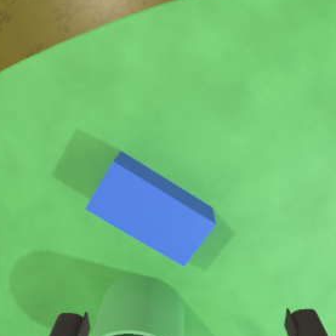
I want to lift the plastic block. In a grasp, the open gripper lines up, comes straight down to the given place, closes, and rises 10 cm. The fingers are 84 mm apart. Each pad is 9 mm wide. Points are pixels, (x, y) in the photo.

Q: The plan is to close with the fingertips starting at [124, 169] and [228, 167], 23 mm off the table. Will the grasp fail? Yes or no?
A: Yes
